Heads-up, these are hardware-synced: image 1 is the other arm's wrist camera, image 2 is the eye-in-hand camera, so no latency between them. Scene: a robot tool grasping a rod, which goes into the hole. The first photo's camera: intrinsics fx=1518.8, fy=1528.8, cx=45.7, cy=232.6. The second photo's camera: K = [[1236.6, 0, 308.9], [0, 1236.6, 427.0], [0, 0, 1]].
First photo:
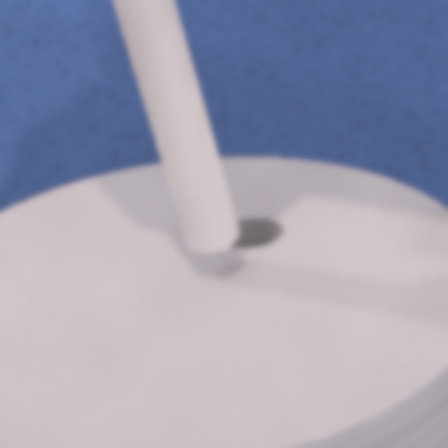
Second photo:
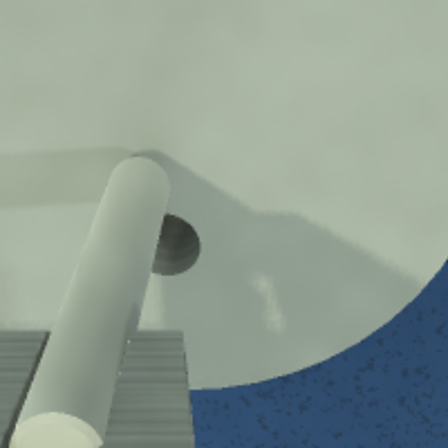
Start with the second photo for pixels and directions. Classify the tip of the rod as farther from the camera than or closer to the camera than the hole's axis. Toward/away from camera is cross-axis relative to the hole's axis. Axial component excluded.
closer
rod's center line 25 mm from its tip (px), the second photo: [122, 244]
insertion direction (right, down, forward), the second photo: [0.01, -0.63, 0.78]
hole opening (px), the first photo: [251, 232]
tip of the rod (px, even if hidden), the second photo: [140, 184]
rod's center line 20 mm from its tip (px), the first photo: [185, 143]
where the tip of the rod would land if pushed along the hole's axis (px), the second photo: [144, 166]
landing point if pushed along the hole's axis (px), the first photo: [218, 271]
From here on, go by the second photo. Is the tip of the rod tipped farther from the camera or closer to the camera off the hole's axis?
farther
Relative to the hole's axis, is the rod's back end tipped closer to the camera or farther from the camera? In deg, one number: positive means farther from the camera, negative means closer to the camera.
-10
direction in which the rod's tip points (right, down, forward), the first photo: [0.29, 0.80, 0.53]
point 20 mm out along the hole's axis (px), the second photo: [150, 314]
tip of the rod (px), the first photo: [214, 240]
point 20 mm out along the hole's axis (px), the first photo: [240, 131]
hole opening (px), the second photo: [164, 245]
